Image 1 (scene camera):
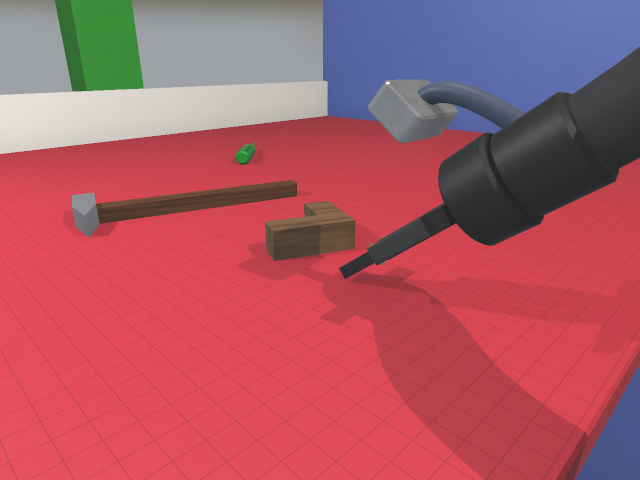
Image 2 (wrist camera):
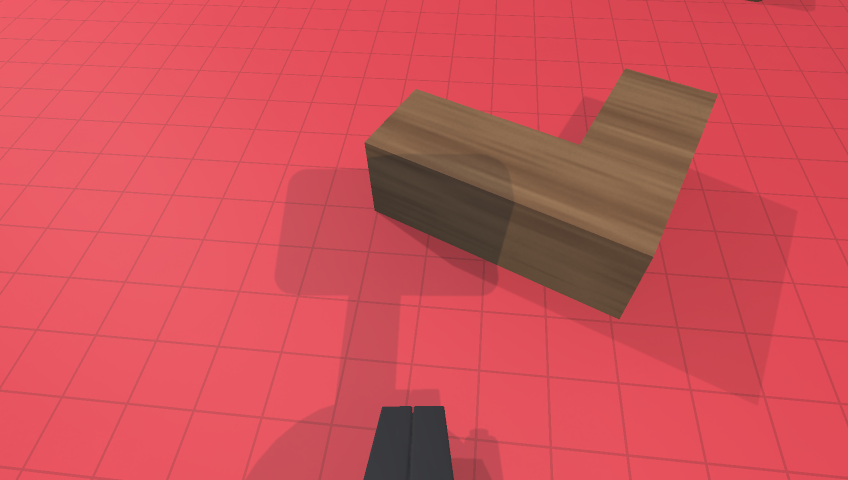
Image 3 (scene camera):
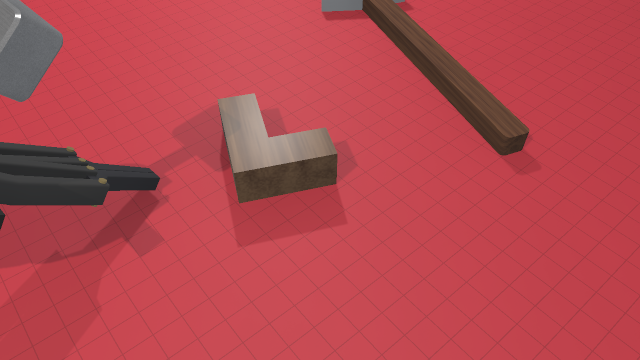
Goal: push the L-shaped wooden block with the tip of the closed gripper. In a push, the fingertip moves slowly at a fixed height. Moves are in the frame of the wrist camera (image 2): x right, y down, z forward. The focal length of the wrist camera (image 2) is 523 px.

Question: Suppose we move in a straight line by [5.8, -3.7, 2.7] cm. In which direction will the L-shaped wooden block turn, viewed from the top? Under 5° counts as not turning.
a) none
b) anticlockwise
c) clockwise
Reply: b
